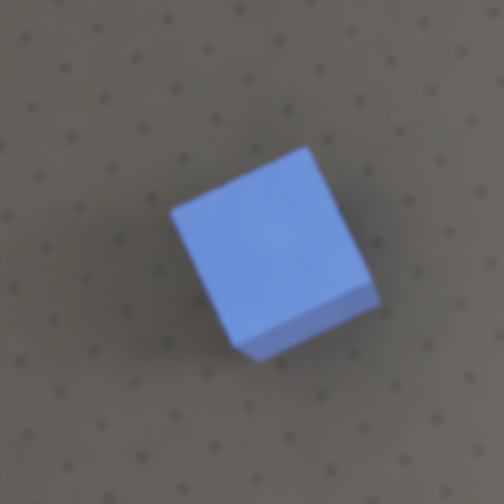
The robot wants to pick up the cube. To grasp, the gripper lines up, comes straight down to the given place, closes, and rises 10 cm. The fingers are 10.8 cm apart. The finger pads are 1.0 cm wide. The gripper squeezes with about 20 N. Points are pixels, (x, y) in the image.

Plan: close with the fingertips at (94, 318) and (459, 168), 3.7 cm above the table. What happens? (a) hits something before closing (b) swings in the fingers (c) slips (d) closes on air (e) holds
e
